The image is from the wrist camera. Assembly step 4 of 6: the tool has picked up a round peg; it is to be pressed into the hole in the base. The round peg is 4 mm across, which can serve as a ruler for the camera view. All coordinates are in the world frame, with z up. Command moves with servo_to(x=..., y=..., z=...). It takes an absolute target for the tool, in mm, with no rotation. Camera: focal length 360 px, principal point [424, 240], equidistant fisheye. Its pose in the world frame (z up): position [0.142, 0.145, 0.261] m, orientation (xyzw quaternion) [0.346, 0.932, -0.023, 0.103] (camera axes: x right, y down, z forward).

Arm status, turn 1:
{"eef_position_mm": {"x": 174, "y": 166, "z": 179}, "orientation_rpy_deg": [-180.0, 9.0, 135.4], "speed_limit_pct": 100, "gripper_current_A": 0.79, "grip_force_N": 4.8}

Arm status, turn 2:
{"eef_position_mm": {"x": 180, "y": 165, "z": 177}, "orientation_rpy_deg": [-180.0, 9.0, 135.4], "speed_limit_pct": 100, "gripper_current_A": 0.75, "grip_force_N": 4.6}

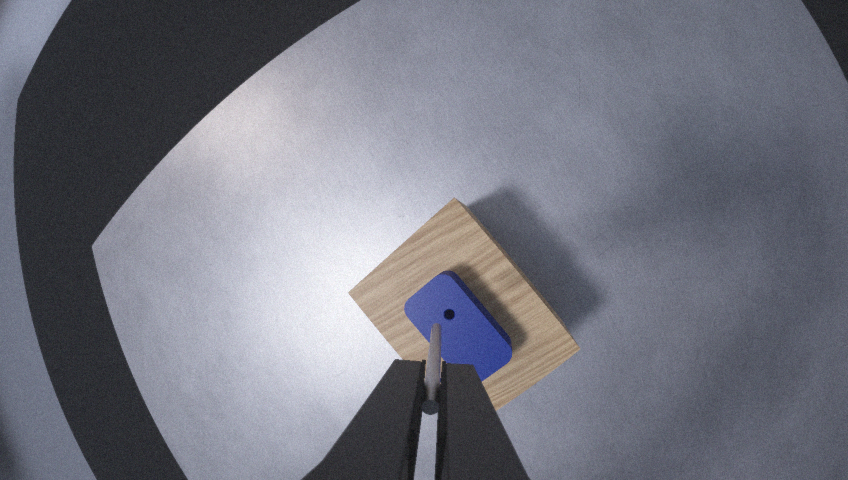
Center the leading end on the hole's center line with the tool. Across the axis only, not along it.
servo_to(x=182, y=167, z=177)
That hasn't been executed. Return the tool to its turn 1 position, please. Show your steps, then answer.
Now at {"x": 180, "y": 165, "z": 177}
Move by {"x": -6, "y": 1, "z": 2}
x: 180 - 6 = 174
y: 165 + 1 = 166
z: 177 + 2 = 179
So: servo_to(x=174, y=166, z=179)
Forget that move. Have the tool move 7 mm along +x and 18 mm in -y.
servo_to(x=187, y=147, z=177)
